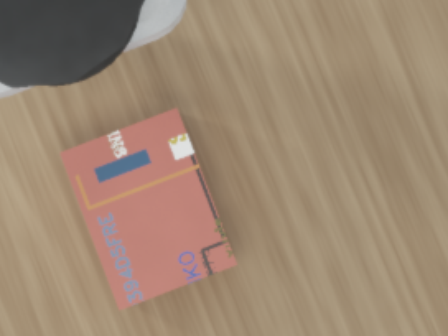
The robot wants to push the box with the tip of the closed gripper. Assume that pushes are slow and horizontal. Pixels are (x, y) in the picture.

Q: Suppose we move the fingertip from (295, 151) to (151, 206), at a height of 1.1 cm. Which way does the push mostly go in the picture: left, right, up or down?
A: left

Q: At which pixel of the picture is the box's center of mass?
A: (149, 207)

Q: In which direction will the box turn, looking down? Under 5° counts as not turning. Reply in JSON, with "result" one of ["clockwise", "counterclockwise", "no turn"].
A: {"result": "no turn"}
